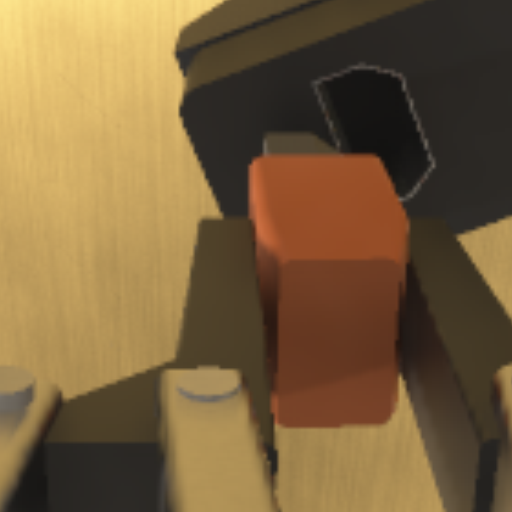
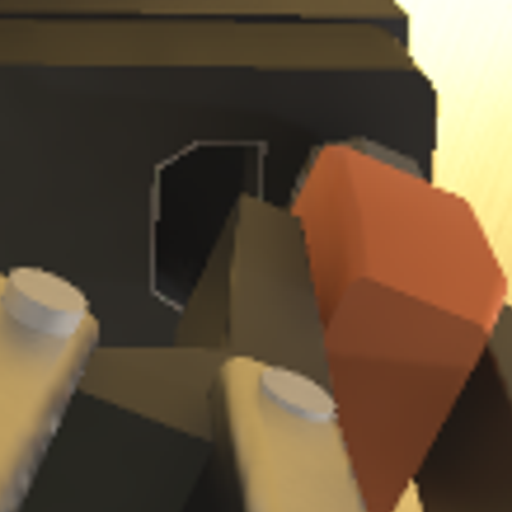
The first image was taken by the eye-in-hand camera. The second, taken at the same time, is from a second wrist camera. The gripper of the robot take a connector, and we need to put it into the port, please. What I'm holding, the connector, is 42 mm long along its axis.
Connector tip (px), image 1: (301,200)
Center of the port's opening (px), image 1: (378,134)
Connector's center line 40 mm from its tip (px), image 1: (334,337)
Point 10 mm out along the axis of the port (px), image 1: (384,160)
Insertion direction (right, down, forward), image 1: [0.05, -0.31, 0.95]
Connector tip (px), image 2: (331,220)
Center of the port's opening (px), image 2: (207,231)
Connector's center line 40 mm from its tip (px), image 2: (369,393)
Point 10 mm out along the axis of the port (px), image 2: (213,266)
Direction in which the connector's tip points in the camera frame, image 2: [0.01, -0.28, 0.96]
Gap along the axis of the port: 5 mm
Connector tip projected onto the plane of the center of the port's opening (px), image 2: (324,204)
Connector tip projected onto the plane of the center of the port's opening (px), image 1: (300,186)

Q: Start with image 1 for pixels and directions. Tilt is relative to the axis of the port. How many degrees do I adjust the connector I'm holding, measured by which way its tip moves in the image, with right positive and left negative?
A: 4°

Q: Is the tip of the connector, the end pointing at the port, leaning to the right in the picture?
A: No

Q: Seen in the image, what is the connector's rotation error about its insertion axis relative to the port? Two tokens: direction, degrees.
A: clockwise 22

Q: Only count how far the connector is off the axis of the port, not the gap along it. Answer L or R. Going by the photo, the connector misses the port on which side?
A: L

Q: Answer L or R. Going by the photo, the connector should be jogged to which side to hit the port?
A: R

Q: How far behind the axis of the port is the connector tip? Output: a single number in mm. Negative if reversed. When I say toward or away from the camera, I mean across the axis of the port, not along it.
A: 5

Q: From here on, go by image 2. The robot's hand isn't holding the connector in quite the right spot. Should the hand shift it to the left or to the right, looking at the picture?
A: It should shift it to the left.

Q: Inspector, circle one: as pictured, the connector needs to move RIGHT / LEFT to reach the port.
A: Left
